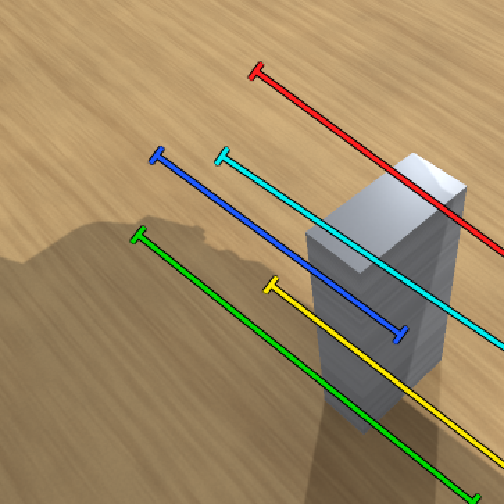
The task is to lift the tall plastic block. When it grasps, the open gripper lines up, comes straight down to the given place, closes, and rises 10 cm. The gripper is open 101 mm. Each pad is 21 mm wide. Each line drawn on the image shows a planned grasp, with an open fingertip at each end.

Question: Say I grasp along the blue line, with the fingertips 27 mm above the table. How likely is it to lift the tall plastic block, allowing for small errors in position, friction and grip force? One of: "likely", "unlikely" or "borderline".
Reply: unlikely
